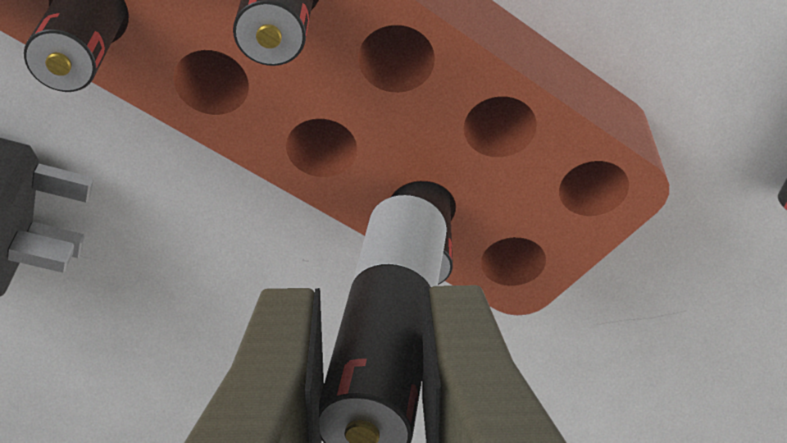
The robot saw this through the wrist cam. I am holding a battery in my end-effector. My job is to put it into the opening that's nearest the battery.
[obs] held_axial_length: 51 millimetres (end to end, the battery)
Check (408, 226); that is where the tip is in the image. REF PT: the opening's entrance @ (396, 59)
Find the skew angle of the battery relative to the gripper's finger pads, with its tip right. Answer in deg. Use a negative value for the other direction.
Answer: 10
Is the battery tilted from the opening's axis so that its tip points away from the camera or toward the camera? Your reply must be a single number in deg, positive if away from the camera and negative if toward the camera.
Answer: 4
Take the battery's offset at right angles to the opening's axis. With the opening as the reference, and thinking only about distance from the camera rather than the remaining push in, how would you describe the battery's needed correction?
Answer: Closer to the camera
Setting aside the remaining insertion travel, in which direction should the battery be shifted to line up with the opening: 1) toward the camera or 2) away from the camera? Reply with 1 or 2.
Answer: 1
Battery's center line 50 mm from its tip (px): (362, 430)
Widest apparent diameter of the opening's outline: 77 px
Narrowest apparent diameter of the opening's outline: 67 px
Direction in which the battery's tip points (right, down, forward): [0.14, -0.58, 0.80]
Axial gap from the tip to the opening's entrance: 53 mm
